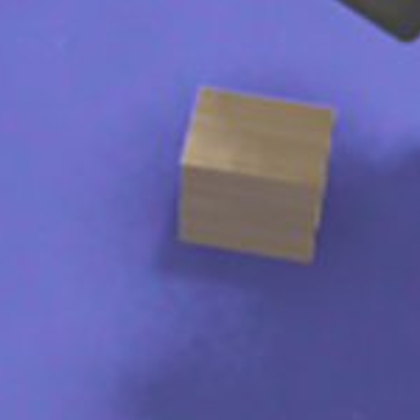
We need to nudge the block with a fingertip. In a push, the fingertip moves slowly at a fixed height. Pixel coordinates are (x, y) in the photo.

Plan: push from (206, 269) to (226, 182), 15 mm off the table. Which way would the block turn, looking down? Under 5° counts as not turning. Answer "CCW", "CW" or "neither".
CW

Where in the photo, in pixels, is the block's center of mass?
(255, 174)

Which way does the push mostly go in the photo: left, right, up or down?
up
